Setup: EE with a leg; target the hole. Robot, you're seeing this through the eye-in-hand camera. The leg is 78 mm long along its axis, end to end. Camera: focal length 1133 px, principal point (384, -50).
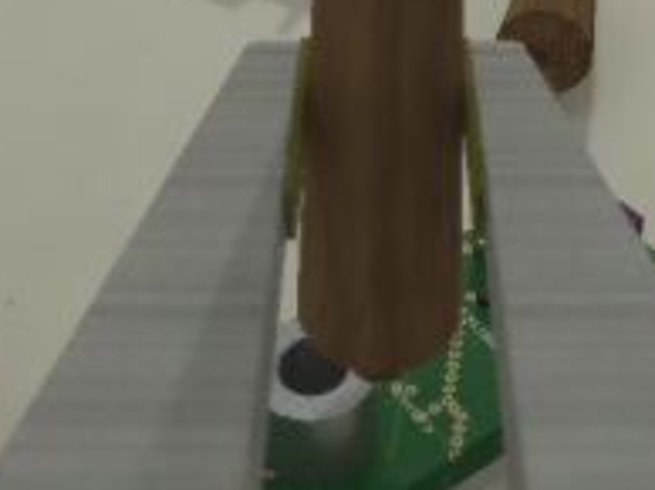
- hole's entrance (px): (313, 365)
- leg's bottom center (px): (377, 358)
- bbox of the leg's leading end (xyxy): [348, 334, 406, 384]
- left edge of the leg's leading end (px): (348, 359)
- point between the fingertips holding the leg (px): (384, 57)
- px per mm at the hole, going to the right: 7.3
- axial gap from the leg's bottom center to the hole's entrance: 5.1 mm
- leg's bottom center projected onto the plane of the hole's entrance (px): (377, 385)
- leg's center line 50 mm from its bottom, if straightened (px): (375, 42)
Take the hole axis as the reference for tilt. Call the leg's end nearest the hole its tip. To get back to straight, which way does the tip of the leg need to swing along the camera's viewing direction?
Toward the camera
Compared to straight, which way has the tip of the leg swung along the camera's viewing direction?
Away from the camera
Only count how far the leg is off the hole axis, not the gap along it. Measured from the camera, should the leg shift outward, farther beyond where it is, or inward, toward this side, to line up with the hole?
Outward
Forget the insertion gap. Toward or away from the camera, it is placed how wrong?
Too much toward the camera
